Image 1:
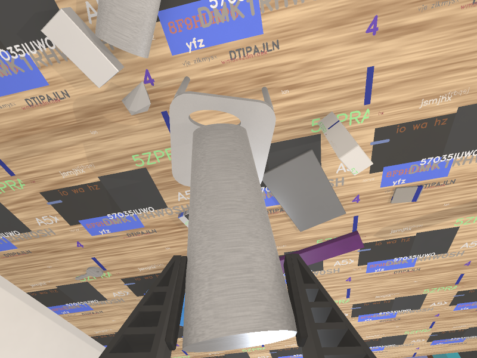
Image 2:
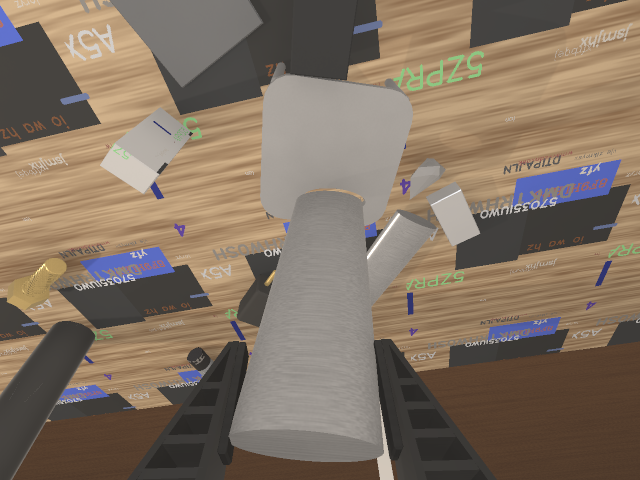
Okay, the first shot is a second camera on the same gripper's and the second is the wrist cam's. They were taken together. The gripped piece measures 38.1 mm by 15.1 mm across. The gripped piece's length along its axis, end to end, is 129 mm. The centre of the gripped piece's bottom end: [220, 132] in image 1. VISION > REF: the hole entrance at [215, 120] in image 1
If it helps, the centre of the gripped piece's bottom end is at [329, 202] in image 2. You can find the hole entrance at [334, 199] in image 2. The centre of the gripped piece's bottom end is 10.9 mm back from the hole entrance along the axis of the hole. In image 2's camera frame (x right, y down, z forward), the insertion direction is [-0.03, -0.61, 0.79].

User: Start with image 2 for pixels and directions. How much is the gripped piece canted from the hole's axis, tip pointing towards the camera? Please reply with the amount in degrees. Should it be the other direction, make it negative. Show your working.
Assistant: Tip at [329, 202]
50 mm back along its center line: [324, 253]
If it were straight, that would be at [334, 260]
The difference has a component of 6.8 px closer to the camera
At about 1.7 px/mm, that's 6.8 / 1.7 = 4.0 mm
Its tail end leans asin(4.0 / 50) = 5° that way, so its tip points farther from the camera
Answer: -5
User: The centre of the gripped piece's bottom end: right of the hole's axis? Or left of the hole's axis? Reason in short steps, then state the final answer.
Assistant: Tip at [329, 202], hole at [334, 199]
Gap along the axis ≈ 10.9 mm
Pushed straight in, it lands at [328, 193]
Its miss has a component of 5.5 px left
Scale that way ≈ 1.66 px/mm
Offset = 5.5 / 1.66 = 3.3 mm
Answer: left
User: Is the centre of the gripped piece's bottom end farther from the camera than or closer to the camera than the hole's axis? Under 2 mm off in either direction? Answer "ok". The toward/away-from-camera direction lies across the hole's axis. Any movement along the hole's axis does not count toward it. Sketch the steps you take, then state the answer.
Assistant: Image 2: tip at [329, 202], hole at [334, 199]
Image 1: tip at [220, 132], hole at [215, 120]
Let g be the gap along the axis, d the offset away from image 2's camera, and s the offset to the right in image 2
s ≈ -3.3 mm
In image 2 it looks 1.2 mm out along the axis: 0.51 g + 0.86 d + 0.01 s = 1.2
In image 1 it looks 8.0 mm out along the axis: 0.42 g - 0.86 d + 0.29 s = 8.0
Solving: g = 11.0 mm, d = -5.1 mm
Answer: closer
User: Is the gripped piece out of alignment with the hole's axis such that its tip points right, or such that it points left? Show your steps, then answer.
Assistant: Tip at [329, 202]
50 mm back along its center line: [324, 253]
If it were straight, that would be at [334, 260]
The difference has a component of 9.9 px left
At about 2.23 px/mm, that's 9.9 / 2.23 = 4.4 mm
Its tail end leans asin(4.4 / 50) = 5° that way, so its tip points right
Answer: right
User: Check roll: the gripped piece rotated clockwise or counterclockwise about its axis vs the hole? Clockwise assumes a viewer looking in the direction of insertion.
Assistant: counterclockwise
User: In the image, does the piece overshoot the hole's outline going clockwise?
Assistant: No.
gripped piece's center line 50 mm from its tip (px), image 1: [224, 179]
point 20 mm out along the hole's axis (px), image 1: [213, 133]
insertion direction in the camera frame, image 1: [-0.03, -0.61, 0.79]
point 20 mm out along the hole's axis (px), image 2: [336, 218]
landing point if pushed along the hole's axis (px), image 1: [220, 126]
